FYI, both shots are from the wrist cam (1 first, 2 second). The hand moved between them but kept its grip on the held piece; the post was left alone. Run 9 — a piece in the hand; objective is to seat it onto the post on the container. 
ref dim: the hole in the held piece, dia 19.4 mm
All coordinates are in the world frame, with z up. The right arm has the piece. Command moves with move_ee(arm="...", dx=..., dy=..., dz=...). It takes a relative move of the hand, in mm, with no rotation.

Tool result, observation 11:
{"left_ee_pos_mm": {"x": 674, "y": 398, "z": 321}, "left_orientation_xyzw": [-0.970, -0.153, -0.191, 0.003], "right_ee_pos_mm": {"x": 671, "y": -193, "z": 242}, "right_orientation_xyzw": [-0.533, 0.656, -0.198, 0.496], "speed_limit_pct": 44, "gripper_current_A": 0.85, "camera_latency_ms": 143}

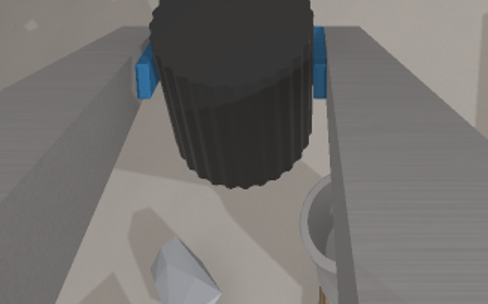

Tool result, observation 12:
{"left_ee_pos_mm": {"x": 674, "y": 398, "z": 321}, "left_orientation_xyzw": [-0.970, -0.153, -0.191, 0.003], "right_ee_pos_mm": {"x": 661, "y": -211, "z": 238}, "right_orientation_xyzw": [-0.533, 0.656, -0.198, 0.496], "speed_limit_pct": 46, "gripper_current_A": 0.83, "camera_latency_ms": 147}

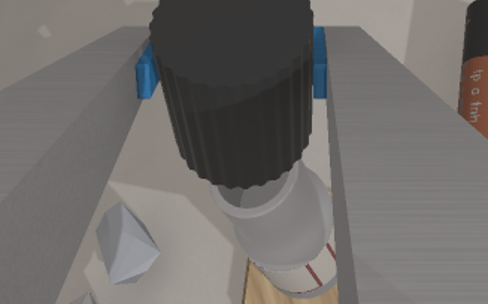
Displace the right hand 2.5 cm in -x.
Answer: move_ee(arm="right", dx=-25, dy=0, dz=0)

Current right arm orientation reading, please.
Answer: [-0.533, 0.656, -0.198, 0.496]
